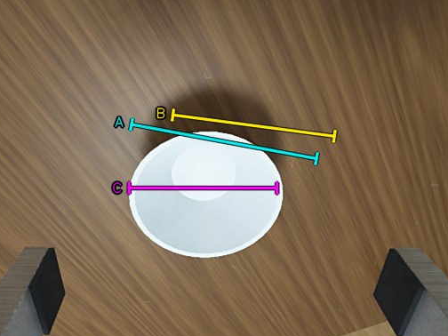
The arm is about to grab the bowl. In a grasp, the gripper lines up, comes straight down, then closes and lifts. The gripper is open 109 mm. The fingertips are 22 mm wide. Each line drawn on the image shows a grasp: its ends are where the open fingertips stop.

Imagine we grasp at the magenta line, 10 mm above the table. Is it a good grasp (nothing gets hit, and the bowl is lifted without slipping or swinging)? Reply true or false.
true
